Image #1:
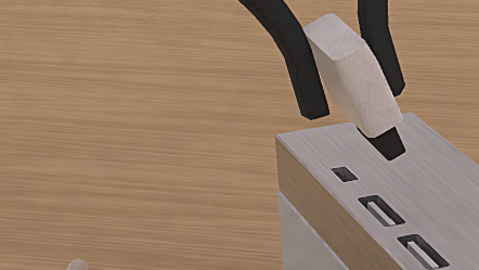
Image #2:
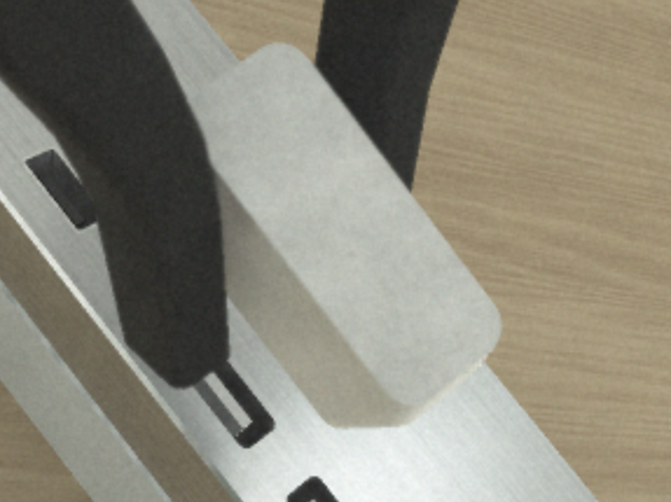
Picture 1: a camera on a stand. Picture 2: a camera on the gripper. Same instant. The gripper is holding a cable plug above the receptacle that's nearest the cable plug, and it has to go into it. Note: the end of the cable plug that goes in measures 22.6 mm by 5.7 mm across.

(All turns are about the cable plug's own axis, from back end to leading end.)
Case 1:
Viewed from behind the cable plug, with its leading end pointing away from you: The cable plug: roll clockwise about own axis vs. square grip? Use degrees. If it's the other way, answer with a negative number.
-2
